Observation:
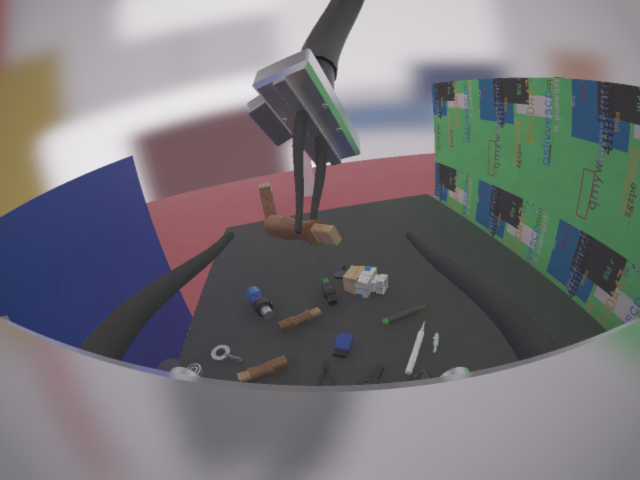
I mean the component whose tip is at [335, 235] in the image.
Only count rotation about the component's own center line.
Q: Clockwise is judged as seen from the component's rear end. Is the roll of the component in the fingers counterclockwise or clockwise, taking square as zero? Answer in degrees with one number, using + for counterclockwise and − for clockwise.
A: 20
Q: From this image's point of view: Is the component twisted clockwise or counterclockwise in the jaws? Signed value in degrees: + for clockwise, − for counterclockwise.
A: 20
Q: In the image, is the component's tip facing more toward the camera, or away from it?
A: toward
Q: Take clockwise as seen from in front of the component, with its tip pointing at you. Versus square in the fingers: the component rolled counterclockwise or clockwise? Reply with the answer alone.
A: clockwise
